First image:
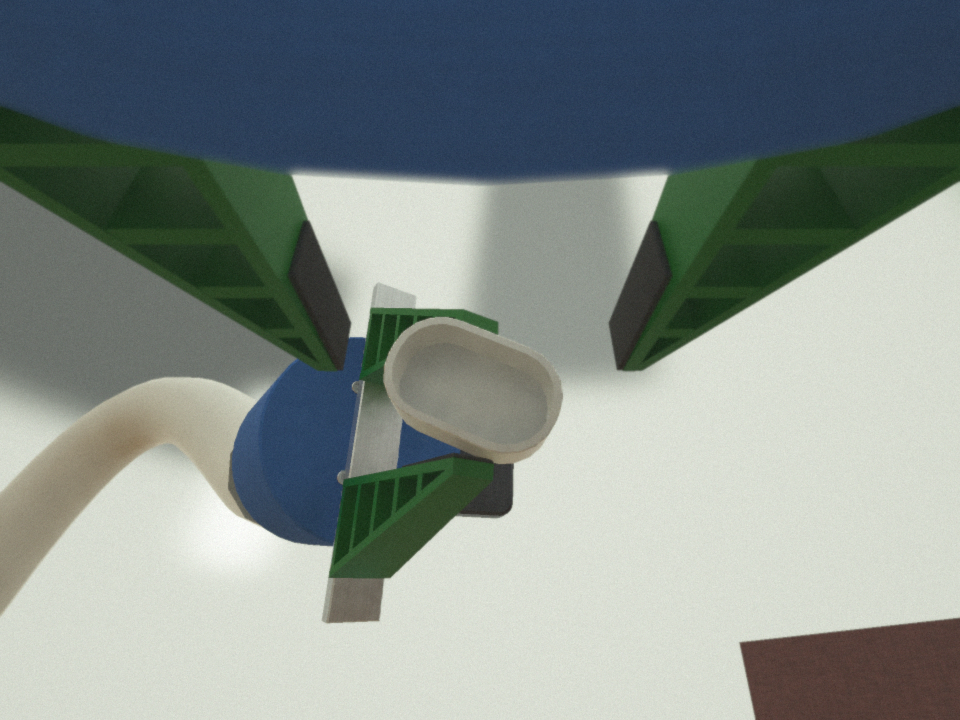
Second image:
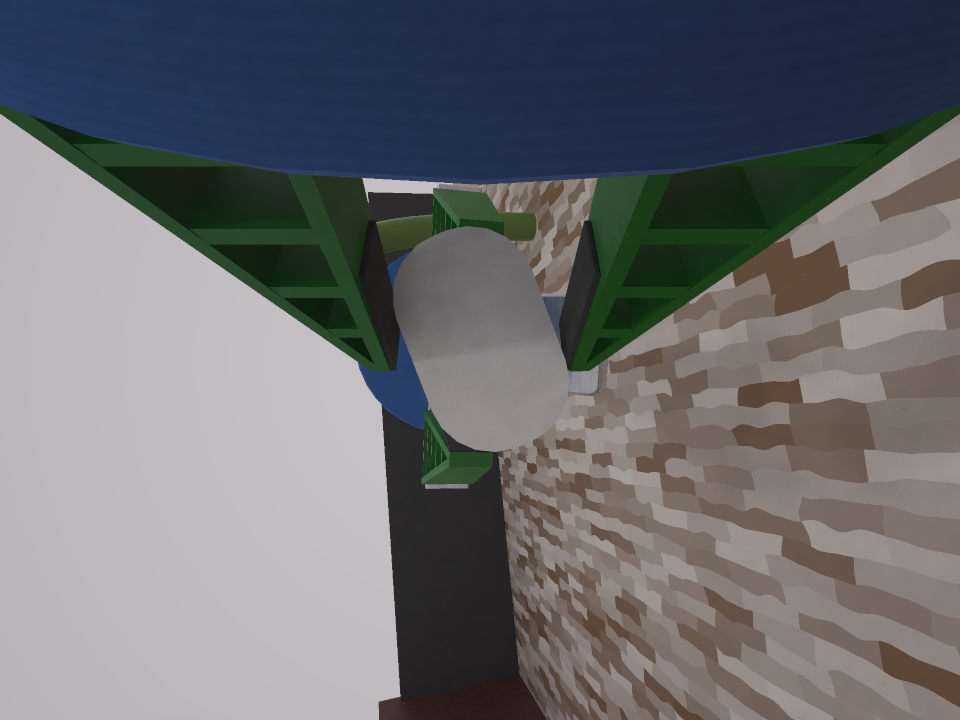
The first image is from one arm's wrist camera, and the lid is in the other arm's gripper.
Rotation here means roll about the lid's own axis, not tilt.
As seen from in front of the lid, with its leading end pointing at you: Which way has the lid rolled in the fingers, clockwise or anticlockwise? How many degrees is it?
Clockwise, 21 degrees
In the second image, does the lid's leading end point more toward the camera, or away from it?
Away
